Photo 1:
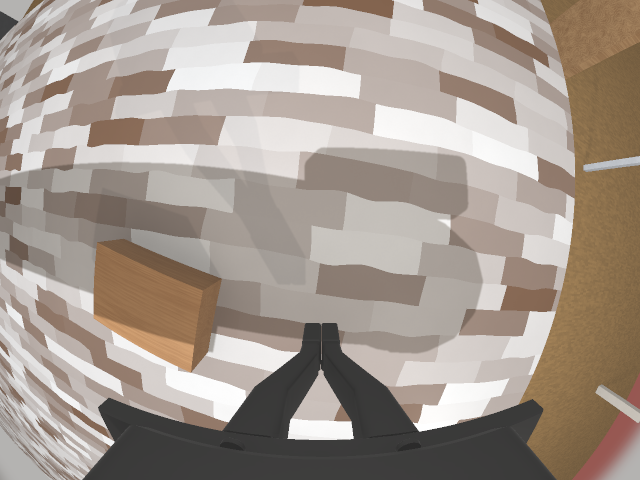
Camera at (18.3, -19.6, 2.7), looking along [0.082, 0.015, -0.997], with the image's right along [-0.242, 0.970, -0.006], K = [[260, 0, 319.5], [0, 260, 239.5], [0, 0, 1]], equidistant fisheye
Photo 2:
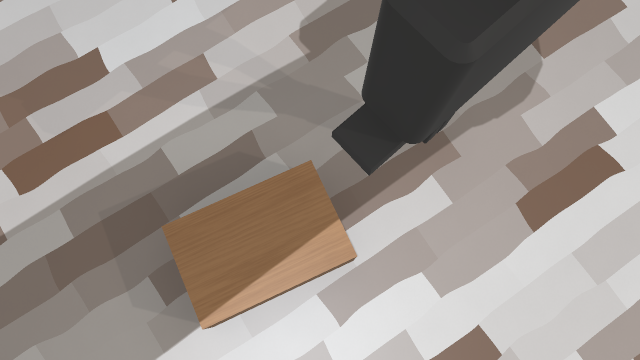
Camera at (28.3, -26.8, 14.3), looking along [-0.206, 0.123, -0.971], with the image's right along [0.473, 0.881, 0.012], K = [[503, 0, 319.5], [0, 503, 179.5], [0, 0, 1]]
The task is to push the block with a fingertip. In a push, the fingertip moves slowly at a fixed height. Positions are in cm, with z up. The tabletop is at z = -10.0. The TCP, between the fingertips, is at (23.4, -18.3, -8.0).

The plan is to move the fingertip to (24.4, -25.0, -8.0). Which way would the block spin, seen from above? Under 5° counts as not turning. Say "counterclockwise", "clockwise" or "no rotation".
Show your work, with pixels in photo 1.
The push goes from (321, 337) to (183, 315).
In photo 1, it goes mostly left.
The center of mass is at (150, 301). Projected to the push's height, it's at (142, 305).
The push's line passes through the center of mass.
Pushing left, through the center of mass, slides it with almost no turn.
Answer: no rotation

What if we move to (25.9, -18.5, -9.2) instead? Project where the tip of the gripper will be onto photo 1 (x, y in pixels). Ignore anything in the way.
(306, 365)

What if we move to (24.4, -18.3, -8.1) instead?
(316, 353)
